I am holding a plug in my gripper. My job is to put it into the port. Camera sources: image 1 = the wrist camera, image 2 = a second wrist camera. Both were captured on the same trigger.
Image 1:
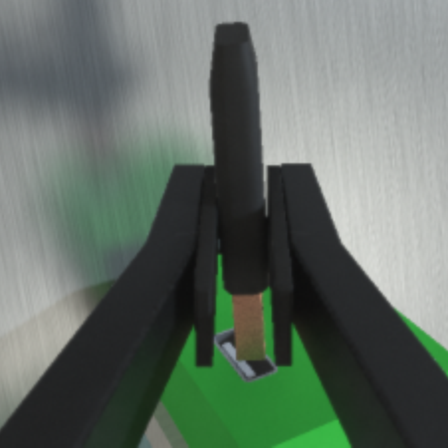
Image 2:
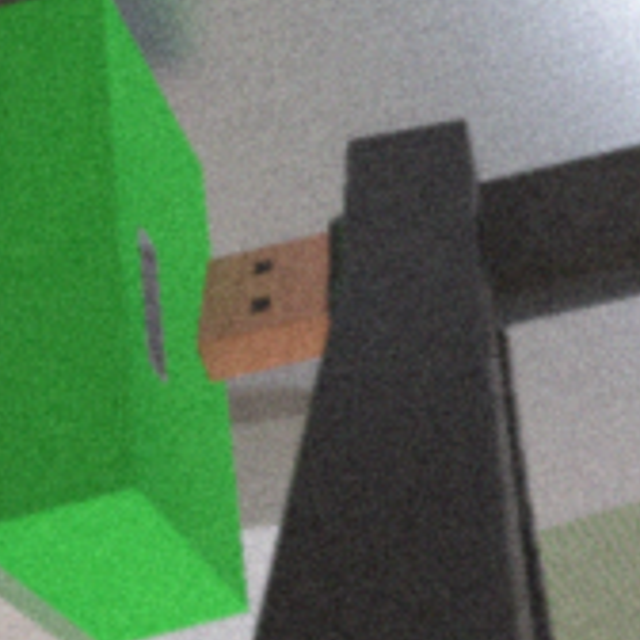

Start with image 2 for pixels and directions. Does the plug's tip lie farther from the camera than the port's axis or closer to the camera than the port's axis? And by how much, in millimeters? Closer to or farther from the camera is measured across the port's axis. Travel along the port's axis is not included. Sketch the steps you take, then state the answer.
Image 2: leading end at (207, 319), port at (152, 303)
Image 1: leading end at (250, 335), port at (243, 353)
Let g be the gap along the axis, d the offset away from image 2's camera, and s the offset downward in image 2
s ≈ 2.6 mm
In image 2 it looks 4.5 mm out along the axis: 0.98 g + 0.22 d = 4.5
In image 1 it looks 1.3 mm across the axis (right is positive): 0.61 d + 0.79 s = 1.3
Solving: g = 4.9 mm, d = -1.2 mm
Answer: closer, 1.2 mm
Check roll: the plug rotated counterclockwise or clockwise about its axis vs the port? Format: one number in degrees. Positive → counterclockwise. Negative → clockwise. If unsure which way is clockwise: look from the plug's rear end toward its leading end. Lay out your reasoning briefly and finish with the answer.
Across its leading end, its midline runs from (200, 300) to (214, 338)
Matched to the port, that would run from (200, 310) to (214, 329)
So it's rolled about 27° clockwise
Answer: -27
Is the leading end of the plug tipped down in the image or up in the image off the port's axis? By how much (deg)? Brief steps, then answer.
Leading end at (207, 319)
30 mm back along its center line: (530, 243)
If it were straight, that would be at (529, 238)
The difference has a component of 4.9 px down in the image
At about 11.32 px/mm, that's 4.9 / 11.32 = 0.4 mm
Its rear end leans asin(0.4 / 30) = 1° that way, so its leading end points up in the image
Answer: up, 1°
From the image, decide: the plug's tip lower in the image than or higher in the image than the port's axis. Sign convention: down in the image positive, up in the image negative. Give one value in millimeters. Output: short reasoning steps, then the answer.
Leading end at (207, 319), port at (152, 303)
Gap along the axis ≈ 4.9 mm
Pushed straight in, it lands at (154, 333)
Its miss has a component of 29.5 px down in the image
Scale that way ≈ 11.32 px/mm
Offset = 29.5 / 11.32 = 2.6 mm
Answer: 2.6
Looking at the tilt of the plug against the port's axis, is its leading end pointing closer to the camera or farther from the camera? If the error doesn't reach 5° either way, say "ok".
ok
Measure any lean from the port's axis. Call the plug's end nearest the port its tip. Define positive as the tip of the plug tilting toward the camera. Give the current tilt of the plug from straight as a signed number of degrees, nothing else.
-3
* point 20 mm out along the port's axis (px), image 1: (238, 238)
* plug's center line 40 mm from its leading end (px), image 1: (235, 96)
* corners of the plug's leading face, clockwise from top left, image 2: (205, 258), (219, 296), (209, 384), (194, 345)
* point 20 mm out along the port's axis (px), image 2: (365, 249)
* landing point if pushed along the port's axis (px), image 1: (251, 363)
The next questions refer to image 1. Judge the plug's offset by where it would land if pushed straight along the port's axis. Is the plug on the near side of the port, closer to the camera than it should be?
Yes
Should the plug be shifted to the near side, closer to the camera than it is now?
No
